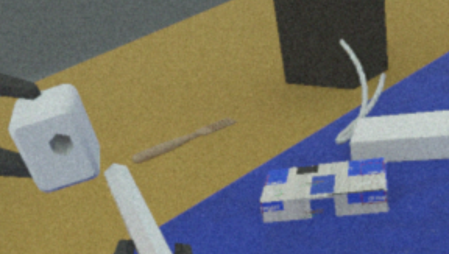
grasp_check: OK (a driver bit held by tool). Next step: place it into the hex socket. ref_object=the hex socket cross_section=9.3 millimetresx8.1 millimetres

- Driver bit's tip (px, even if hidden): x=116, y=174
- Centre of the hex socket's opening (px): x=61, y=144
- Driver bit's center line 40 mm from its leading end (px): x=145, y=235
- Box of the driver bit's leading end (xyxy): [105, 164, 126, 184]
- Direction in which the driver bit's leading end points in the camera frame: [-0.30, -0.55, 0.78]
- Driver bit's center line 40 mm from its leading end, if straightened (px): x=120, y=243
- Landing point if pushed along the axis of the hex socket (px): x=114, y=141
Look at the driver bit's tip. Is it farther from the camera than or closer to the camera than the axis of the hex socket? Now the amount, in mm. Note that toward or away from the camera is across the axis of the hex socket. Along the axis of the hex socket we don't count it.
Closer, 3 mm
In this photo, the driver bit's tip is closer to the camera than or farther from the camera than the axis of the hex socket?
Closer
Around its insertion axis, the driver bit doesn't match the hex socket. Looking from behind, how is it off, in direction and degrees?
Clockwise by 7°
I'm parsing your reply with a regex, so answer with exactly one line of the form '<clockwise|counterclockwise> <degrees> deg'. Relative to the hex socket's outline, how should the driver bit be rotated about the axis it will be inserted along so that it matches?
counterclockwise 7 deg
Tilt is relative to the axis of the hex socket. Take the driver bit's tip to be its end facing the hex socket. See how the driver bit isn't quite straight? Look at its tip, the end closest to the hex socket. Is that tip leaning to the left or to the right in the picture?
Left
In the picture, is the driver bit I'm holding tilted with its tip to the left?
Yes
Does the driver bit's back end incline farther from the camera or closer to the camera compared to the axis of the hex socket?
Closer
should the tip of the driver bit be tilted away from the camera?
no
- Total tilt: 10 degrees
